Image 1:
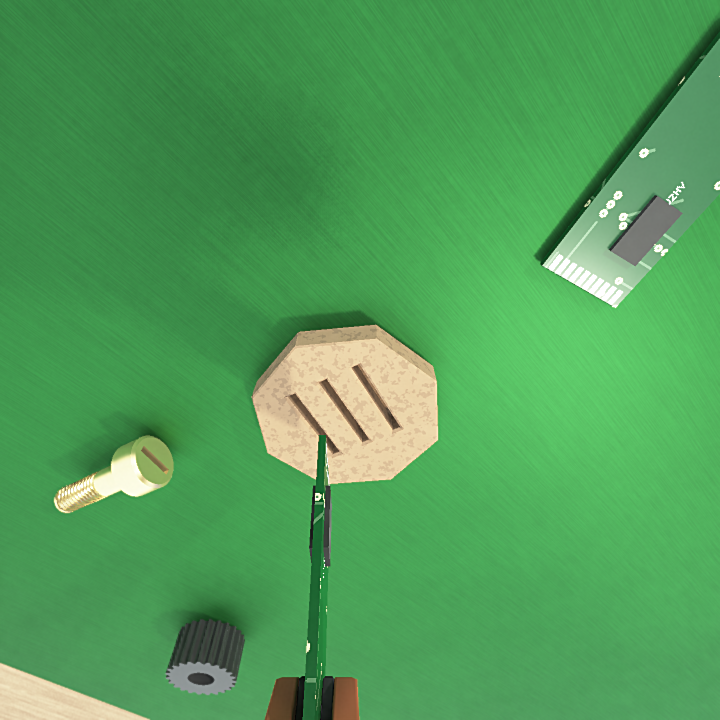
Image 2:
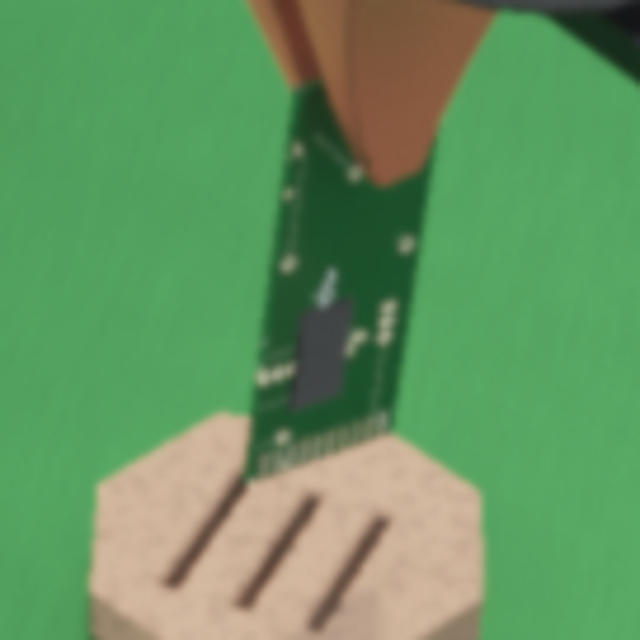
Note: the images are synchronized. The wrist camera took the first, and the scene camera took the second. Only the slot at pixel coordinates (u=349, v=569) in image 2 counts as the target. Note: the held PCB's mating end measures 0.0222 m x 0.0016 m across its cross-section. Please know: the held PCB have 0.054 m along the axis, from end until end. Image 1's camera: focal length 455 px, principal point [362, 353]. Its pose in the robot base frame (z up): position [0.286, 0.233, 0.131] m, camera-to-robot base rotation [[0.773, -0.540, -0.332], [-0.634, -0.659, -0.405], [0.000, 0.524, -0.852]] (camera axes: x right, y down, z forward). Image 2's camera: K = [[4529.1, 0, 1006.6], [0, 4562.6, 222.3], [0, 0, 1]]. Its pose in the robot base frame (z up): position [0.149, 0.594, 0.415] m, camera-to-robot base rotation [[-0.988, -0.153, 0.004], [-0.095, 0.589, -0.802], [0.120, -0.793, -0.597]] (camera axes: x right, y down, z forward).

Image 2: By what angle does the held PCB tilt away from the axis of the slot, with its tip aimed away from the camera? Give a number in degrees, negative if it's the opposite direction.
-6
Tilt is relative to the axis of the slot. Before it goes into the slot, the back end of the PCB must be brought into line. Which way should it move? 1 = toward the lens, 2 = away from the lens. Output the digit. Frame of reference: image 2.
1
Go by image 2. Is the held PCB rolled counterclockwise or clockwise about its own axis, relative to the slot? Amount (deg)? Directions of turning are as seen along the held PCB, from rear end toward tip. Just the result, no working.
28 degrees clockwise
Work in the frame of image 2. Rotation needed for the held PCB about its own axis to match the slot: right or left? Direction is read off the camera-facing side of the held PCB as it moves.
Right
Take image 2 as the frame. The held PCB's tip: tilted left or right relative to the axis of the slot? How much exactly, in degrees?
5 degrees left
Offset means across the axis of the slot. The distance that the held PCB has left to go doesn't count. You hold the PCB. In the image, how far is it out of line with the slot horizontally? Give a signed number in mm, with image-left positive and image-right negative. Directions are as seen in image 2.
+4.4 mm
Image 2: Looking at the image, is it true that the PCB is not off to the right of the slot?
Yes
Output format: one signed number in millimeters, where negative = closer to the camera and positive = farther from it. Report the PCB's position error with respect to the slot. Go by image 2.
1.6
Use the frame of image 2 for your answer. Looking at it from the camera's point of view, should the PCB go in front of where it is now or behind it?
front
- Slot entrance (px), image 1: [314, 426]
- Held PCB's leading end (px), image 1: [324, 465]
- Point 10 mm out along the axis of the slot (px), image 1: [310, 453]
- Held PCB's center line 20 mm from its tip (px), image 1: [321, 548]
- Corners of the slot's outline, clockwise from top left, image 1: [287, 398], [294, 394], [339, 453], [332, 456]
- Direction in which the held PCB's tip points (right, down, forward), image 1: [-0.03, -0.64, 0.77]
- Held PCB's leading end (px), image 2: [317, 457]
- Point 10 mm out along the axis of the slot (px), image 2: [352, 507]
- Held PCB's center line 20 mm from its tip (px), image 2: [337, 317]
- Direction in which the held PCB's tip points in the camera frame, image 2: [-0.19, 0.85, 0.49]
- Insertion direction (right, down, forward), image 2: [-0.12, 0.79, 0.60]
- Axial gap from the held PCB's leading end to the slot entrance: 1.64 cm
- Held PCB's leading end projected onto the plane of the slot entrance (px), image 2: [313, 559]
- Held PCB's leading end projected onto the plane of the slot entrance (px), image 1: [329, 419]
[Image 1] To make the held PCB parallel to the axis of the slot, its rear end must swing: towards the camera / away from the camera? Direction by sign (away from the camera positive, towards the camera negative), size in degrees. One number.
-8
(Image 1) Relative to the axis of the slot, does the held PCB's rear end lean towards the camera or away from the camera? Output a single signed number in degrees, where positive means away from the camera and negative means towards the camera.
8
